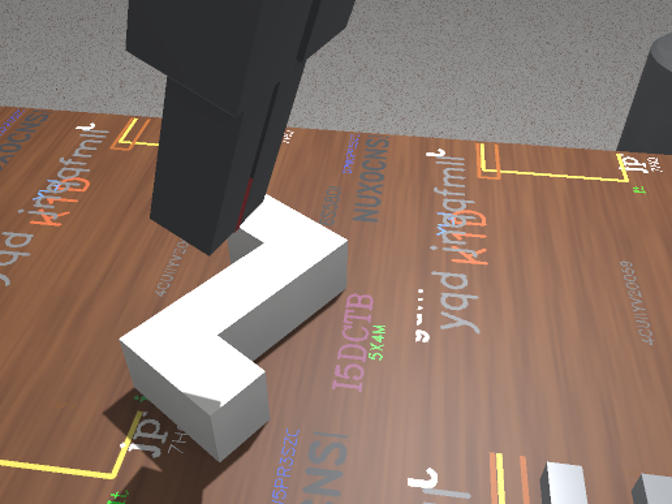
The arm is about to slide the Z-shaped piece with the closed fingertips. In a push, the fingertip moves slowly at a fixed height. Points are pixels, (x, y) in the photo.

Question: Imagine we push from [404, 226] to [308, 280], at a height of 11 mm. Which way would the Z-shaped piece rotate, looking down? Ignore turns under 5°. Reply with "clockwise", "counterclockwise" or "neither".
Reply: neither
